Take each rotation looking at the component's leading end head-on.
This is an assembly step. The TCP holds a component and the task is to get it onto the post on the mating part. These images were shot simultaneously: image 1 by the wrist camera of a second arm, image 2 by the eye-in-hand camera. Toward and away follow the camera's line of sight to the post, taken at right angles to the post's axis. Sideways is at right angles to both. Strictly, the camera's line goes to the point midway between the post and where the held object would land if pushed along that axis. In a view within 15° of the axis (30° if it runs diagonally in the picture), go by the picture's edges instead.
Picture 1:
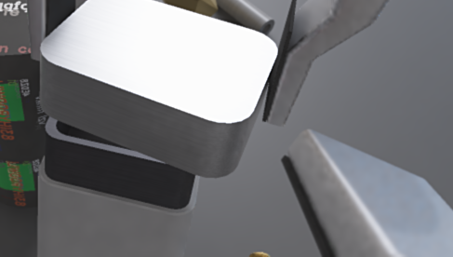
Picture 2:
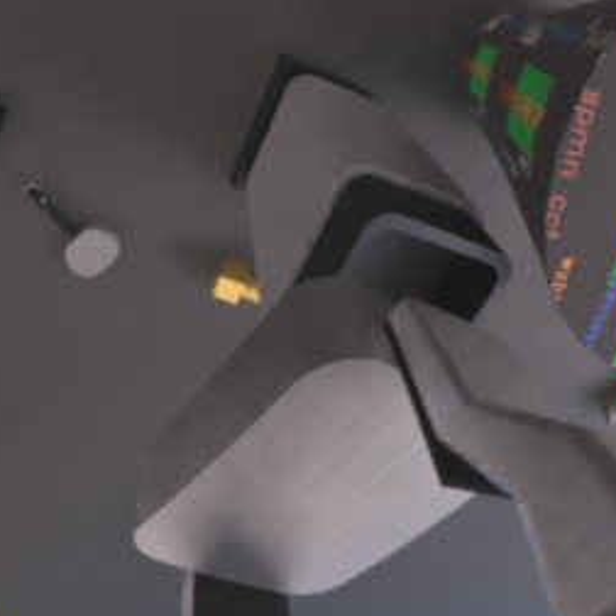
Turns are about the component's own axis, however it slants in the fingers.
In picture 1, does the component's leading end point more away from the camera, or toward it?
away
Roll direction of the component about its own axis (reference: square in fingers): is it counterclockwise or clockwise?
counterclockwise
